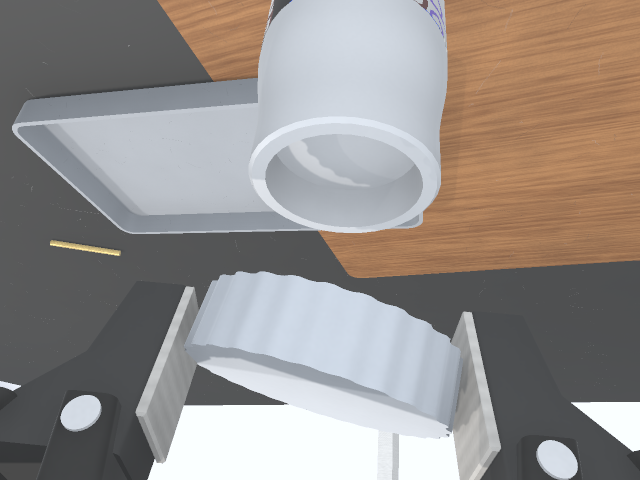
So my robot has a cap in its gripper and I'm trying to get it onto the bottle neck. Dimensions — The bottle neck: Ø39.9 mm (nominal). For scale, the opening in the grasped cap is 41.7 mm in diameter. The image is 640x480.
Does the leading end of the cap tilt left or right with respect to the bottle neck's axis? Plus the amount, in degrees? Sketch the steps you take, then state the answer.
Leading end at [331, 331]
10 mm back along its center line: [314, 387]
If it were straight, that would be at [326, 389]
The difference has a component of 11.9 px left
At about 5.98 px/mm, that's 11.9 / 5.98 = 2.0 mm
Its tail end leans asin(2.0 / 10) = 12° that way, so its leading end points right
Answer: right, 12 degrees
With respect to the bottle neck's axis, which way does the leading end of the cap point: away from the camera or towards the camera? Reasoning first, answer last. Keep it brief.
If it were straight, the cap would be seen about 72° from end-on
It's seen about 74° from end-on
Its tail end leans 74 - 72 = 2° away from the camera, so its leading end points towards the camera
Answer: towards
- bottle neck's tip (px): [343, 187]
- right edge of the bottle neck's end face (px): [434, 194]
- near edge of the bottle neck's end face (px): [348, 123]
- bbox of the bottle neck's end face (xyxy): [252, 123, 437, 232]
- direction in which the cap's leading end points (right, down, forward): [0.29, -0.85, 0.44]
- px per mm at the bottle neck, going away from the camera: 2.8
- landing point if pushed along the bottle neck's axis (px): [342, 187]
